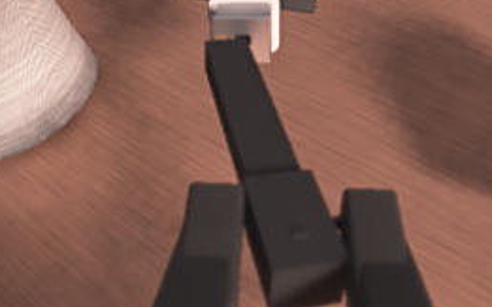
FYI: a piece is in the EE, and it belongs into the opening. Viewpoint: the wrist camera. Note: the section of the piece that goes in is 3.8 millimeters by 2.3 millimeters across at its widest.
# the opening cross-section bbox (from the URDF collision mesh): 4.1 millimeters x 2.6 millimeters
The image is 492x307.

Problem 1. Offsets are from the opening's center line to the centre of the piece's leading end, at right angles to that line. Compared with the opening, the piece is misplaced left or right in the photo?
Left
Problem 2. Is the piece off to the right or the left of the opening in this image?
The left
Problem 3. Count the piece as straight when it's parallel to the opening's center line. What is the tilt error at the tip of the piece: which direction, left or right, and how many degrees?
Left, 15°
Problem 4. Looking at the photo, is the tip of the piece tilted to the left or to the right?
To the left.
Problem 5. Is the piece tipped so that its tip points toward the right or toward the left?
Its tip points toward the left.
